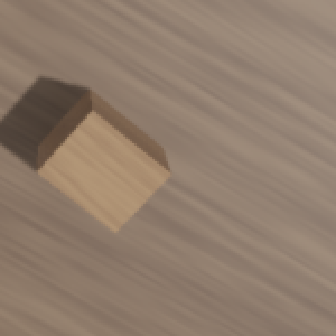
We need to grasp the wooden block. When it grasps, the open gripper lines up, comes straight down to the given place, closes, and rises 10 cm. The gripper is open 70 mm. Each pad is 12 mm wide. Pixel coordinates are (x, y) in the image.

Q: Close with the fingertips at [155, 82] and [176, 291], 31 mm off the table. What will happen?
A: The fingers miss it, and close on air.
